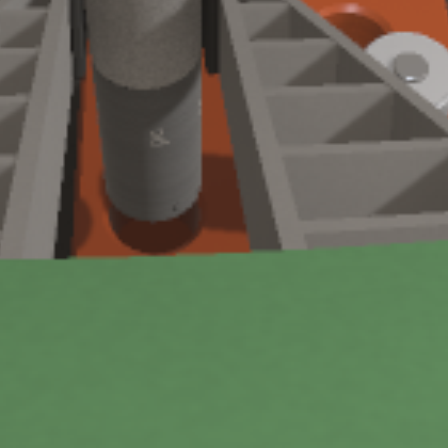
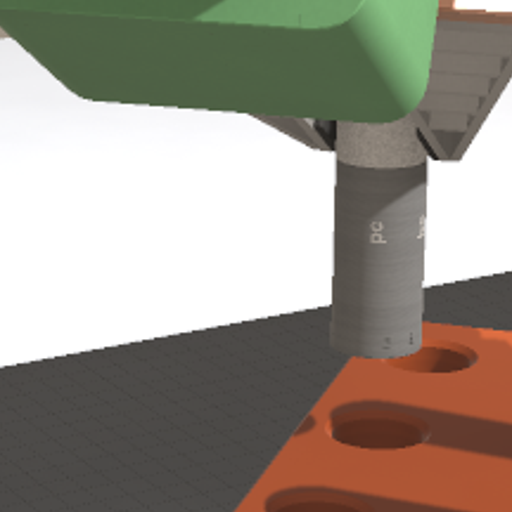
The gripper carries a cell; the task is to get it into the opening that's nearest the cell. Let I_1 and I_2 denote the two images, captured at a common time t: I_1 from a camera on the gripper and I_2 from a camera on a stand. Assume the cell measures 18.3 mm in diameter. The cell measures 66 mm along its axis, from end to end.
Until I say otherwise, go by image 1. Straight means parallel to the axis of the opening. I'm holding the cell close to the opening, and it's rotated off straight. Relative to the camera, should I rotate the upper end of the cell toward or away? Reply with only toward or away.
toward
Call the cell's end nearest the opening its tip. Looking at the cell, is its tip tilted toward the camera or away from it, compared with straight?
toward
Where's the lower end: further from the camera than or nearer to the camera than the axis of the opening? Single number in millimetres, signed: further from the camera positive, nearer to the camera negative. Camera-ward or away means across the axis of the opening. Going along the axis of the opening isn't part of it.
-6.0
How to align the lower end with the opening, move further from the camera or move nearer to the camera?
Further
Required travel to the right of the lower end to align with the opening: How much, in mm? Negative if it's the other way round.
0.0
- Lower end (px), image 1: [153, 182]
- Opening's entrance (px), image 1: [154, 210]
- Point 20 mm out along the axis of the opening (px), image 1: [152, 158]
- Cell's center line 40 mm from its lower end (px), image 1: [145, 44]
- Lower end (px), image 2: [375, 346]
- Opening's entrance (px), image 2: [378, 429]
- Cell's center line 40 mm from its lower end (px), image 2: [381, 155]
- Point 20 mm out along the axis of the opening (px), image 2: [381, 339]
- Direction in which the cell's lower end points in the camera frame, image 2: [0.01, 0.95, 0.32]
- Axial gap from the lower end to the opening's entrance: 20.7 mm
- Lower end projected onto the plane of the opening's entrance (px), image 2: [372, 439]
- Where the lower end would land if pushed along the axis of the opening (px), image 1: [155, 235]
